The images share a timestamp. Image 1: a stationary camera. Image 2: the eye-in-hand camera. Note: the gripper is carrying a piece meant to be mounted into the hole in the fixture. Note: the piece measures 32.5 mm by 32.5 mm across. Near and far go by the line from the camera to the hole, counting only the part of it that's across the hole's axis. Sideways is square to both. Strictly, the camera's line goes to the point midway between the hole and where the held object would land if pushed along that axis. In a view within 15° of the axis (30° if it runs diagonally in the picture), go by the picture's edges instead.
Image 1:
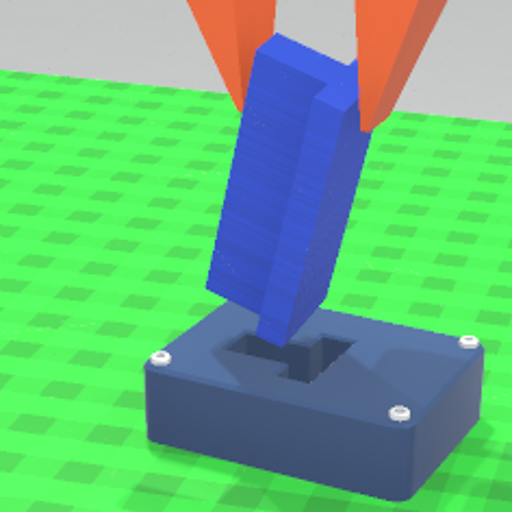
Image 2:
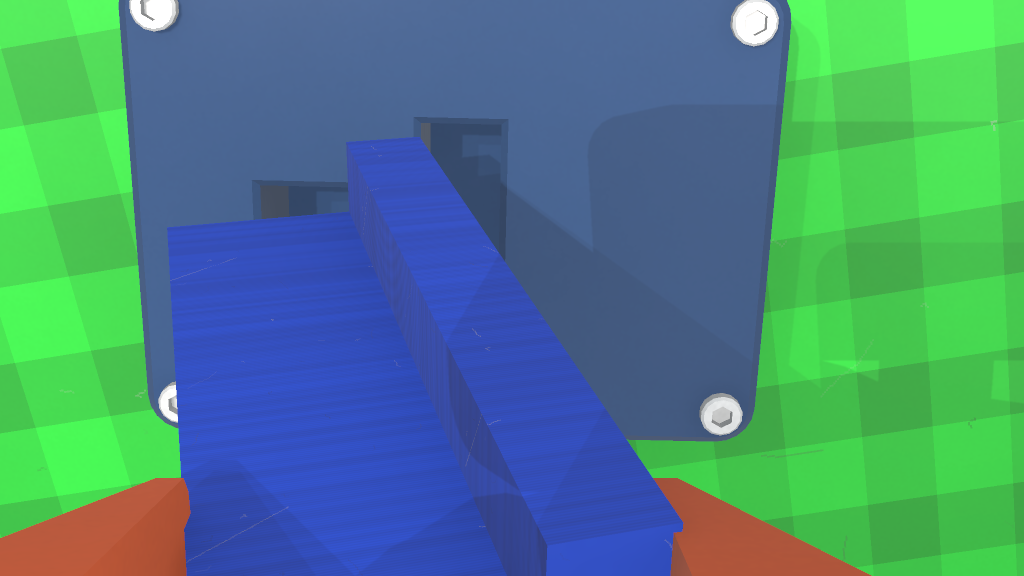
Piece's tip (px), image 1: (259, 300)
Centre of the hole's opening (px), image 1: (283, 350)
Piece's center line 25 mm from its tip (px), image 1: (275, 235)
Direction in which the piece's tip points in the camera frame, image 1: [-0.24, 0.67, 0.71]
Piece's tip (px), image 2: (300, 263)
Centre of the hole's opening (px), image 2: (380, 241)
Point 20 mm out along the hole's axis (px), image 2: (362, 282)
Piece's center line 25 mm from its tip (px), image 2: (327, 352)
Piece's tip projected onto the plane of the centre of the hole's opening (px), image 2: (318, 234)
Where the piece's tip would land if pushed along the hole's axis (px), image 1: (259, 343)

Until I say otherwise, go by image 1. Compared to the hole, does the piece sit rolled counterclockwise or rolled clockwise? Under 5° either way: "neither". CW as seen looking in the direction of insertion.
neither

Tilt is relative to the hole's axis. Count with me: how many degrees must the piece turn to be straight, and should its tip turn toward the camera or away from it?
15 degrees, toward the camera.

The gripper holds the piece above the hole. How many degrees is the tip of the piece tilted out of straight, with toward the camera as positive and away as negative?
-15°

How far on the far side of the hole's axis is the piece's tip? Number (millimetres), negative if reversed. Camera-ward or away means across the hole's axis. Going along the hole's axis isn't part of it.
4.7

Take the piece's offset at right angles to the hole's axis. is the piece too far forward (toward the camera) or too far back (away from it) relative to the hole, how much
too far back, 4.7 mm

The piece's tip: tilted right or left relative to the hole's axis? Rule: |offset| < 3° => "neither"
Left

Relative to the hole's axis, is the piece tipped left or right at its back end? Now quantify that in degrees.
11° right

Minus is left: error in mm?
-7.6 mm

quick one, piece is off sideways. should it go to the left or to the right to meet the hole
to the right
